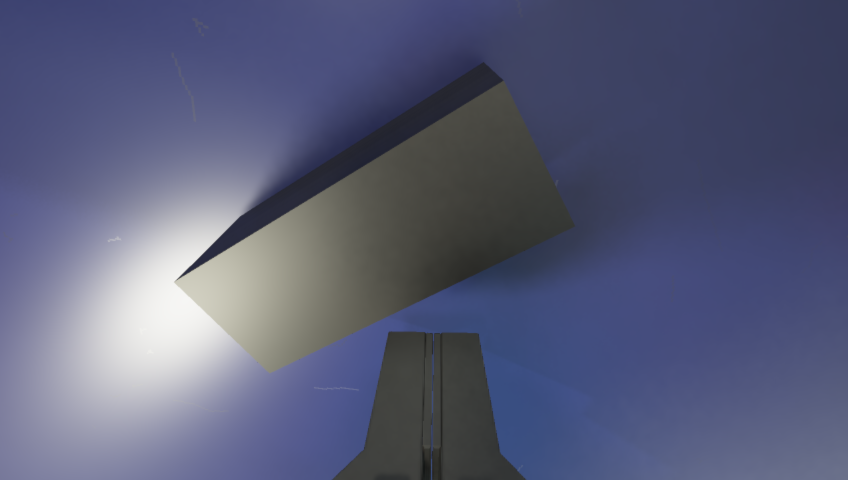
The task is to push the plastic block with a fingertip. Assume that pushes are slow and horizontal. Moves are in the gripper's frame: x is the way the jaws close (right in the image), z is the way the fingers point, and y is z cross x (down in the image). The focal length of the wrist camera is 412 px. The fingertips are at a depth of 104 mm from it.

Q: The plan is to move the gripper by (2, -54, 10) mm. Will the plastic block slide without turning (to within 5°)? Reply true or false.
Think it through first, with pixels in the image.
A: The push goes from (433, 353) to (448, 136).
In the image, it goes mostly up.
The center of mass is at (374, 220). Projected to the push's height, it's at (371, 230).
The push's line passes right of the center of mass.
Pushing up, right of the center of mass, turns it counterclockwise.
Answer: false

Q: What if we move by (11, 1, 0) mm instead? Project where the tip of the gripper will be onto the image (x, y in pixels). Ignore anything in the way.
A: (477, 355)

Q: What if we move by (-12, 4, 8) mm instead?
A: (389, 336)

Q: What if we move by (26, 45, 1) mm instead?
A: (511, 438)

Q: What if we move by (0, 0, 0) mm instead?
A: (434, 353)
